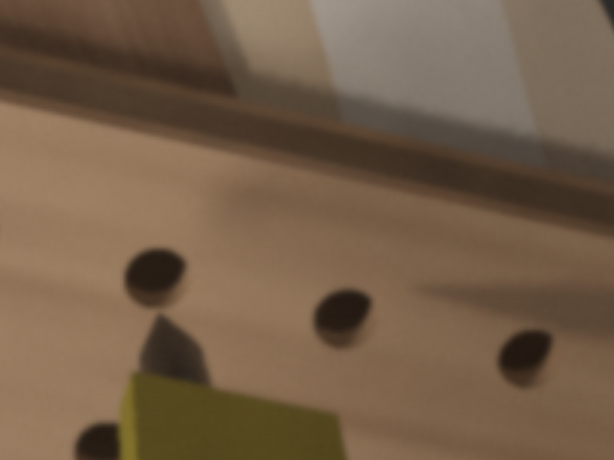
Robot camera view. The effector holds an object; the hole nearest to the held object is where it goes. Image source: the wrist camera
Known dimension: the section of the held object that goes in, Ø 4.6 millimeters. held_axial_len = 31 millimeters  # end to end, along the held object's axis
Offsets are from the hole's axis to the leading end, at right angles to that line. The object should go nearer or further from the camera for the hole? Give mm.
Further, 2.7 mm.
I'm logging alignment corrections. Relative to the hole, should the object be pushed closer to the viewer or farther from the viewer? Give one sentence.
It should be pushed farther from the viewer.
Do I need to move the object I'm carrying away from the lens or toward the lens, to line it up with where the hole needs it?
I need to move it away from the lens.
